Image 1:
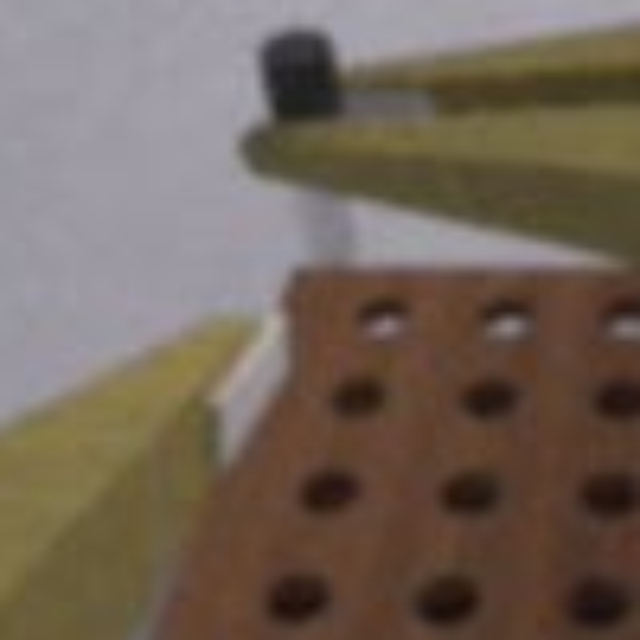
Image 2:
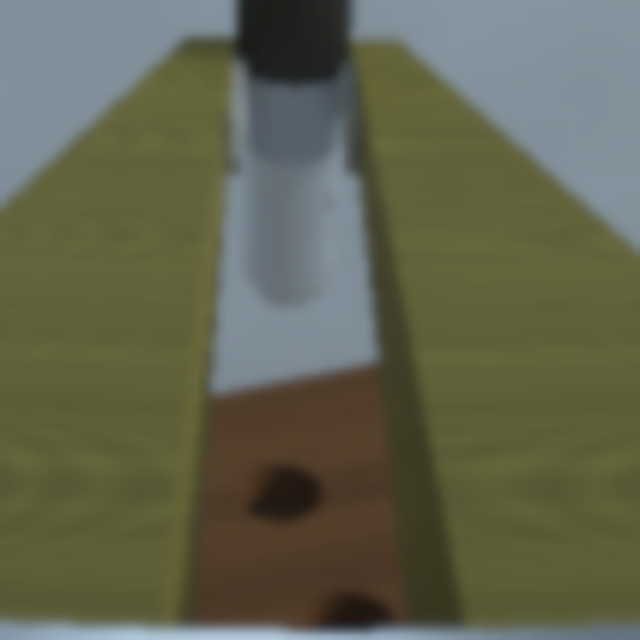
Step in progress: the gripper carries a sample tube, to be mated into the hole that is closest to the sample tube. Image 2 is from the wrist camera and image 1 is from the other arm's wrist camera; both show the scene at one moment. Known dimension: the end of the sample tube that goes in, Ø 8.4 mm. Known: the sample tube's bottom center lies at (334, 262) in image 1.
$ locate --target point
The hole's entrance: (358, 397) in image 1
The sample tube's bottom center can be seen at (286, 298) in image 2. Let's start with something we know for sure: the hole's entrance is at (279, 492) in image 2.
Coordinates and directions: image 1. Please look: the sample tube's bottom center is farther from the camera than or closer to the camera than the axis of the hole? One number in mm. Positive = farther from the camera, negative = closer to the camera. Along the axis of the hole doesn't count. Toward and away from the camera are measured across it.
0
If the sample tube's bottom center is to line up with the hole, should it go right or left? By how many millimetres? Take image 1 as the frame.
0 mm
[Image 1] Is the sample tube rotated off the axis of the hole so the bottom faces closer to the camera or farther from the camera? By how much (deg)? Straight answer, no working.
0°
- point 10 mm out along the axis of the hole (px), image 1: (349, 348)
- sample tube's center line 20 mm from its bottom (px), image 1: (314, 150)
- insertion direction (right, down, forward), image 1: [0.05, 0.82, 0.56]
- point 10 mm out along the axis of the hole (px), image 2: (280, 423)
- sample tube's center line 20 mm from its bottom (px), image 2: (291, 124)
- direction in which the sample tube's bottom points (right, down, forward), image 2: [-0.02, 0.93, 0.37]
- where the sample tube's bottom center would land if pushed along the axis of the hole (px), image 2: (283, 491)
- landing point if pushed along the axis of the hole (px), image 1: (358, 395)
